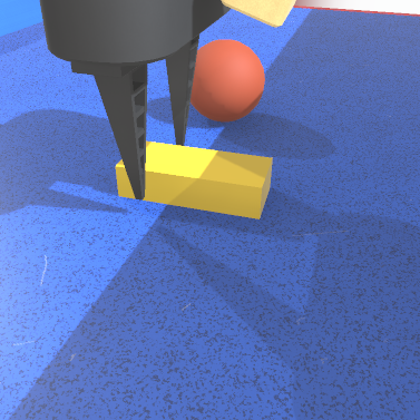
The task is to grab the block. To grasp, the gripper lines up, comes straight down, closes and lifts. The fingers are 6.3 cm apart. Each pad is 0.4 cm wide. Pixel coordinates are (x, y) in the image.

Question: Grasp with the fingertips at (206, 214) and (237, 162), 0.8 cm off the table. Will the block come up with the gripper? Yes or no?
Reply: Yes
